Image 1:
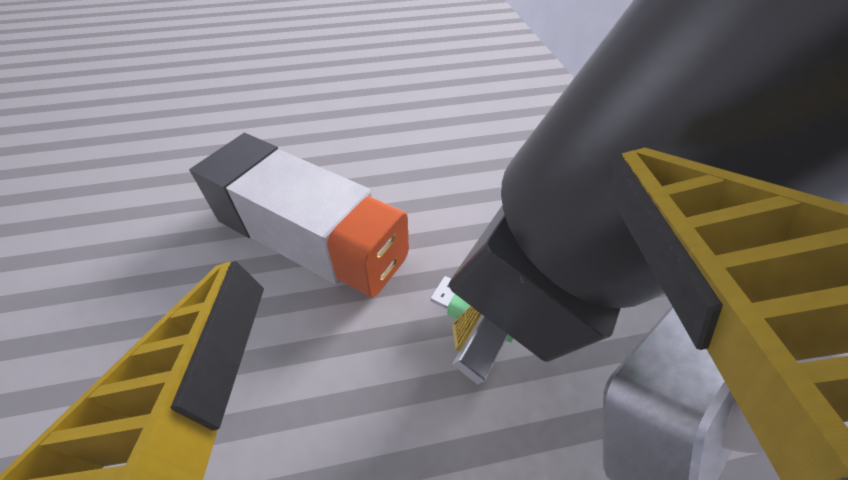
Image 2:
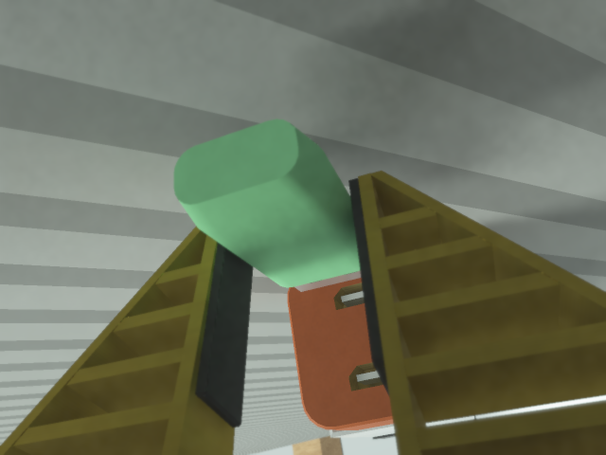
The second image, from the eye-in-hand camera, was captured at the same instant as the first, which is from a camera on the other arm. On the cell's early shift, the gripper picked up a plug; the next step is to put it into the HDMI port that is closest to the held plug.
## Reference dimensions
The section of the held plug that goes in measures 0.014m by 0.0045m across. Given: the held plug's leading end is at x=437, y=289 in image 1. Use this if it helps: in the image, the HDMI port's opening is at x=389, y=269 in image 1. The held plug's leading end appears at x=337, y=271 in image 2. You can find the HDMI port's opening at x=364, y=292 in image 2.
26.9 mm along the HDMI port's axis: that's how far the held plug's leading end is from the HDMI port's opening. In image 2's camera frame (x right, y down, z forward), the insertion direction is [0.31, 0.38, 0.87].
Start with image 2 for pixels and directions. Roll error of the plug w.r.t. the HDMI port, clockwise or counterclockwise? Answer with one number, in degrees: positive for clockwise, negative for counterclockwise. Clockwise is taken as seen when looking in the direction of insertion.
1
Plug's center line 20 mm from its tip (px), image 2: x=297, y=229
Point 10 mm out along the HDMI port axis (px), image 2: x=354, y=280
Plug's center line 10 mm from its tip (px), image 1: x=456, y=298

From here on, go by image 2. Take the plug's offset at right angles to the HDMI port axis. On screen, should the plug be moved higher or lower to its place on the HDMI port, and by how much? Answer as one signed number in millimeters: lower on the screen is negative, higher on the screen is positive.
+3.3 mm

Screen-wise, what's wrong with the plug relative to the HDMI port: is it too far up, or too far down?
It's too far down on the screen.
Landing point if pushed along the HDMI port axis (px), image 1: x=388, y=264
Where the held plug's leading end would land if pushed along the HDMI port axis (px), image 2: x=366, y=306

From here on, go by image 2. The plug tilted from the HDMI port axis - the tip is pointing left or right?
Right

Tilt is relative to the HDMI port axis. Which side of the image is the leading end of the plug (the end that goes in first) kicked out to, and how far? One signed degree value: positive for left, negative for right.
-2°
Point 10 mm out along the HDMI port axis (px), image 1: x=406, y=277
